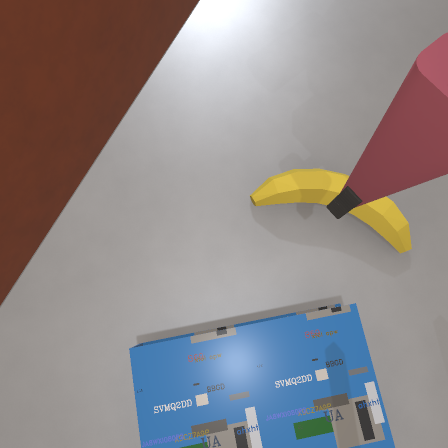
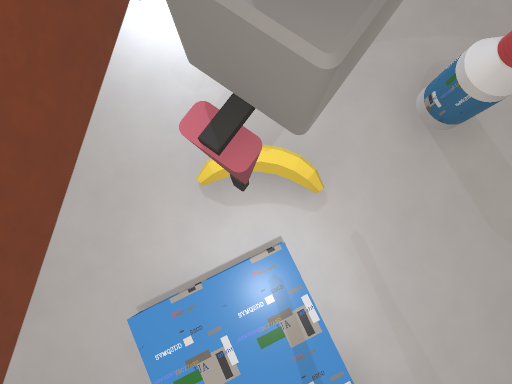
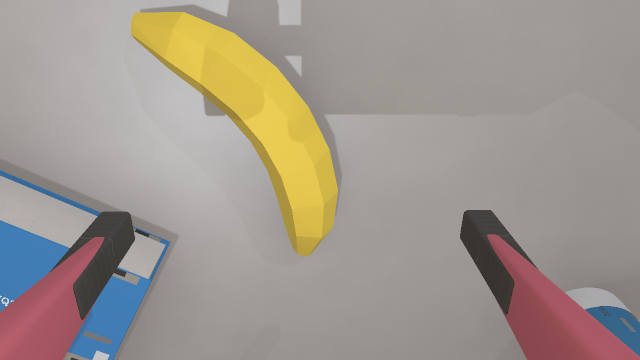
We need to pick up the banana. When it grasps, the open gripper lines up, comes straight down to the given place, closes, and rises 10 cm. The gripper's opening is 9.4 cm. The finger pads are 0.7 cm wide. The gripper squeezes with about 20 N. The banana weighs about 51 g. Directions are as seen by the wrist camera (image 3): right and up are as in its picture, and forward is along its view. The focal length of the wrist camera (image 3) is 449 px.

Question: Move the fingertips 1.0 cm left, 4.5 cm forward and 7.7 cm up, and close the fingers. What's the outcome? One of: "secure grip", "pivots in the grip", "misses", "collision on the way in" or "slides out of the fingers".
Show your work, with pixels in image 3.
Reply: Open fingertips: [155, 12] and [398, 14]
Their height above the table: 0.7 cm
Way in: a finger hits the banana at [149, 24].
Answer: collision on the way in

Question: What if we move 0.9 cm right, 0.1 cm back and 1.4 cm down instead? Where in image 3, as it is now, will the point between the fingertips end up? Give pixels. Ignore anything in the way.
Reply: [330, 274]
